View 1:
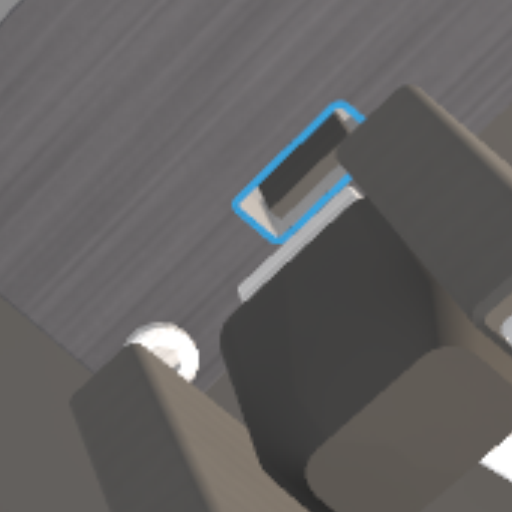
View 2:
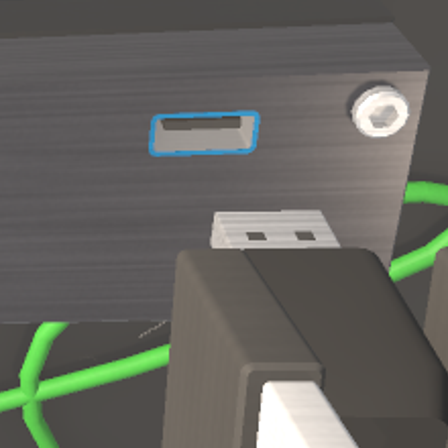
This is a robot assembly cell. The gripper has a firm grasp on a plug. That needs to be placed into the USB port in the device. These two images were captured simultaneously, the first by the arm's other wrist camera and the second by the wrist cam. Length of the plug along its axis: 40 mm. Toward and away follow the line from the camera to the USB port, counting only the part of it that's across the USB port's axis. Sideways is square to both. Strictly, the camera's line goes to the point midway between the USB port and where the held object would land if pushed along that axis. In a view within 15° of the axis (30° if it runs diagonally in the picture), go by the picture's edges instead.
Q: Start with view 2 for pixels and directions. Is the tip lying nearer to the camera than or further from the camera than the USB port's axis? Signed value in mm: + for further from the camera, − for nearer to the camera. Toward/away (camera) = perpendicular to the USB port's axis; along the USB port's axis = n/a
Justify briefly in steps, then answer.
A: View 2: tip at (264, 226), USB port at (203, 133)
View 1: tip at (311, 254), USB port at (308, 173)
Let g be the gap along the axis, d the offset away from view 2's camera, and s the offset to the right in view 2
s ≈ 1.6 mm
In view 2 it looks 12.8 mm out along the axis: 0.5 g + 0.86 d - 0.01 s = 12.8
In view 1 it looks 5.9 mm out along the axis: 0.3 g - 0.67 d + 0.68 s = 5.9
Solving: g = 21.5 mm, d = 2.4 mm
So: +2.4
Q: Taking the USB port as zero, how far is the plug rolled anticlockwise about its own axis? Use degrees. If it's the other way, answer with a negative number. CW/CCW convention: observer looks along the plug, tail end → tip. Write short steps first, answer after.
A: Across its tip, its midline runs from (212, 227) to (318, 226)
Matched to the USB port, that would run from (211, 228) to (318, 225)
So it's rolled about 1° clockwise
So: -1
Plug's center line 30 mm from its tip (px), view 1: (383, 387)
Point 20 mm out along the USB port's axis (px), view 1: (347, 238)
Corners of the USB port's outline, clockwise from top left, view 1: (237, 205), (339, 105), (380, 140), (278, 239)
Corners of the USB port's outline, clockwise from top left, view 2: (156, 118), (255, 115), (250, 148), (153, 151)
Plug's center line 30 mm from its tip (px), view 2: (341, 384)
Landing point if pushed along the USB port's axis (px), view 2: (222, 143)
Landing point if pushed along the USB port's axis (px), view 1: (274, 183)
